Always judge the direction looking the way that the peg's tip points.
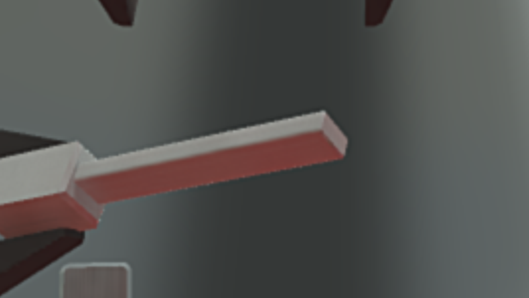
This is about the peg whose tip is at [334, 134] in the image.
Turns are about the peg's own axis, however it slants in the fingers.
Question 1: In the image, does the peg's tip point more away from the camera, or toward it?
toward
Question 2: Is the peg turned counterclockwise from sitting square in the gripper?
yes
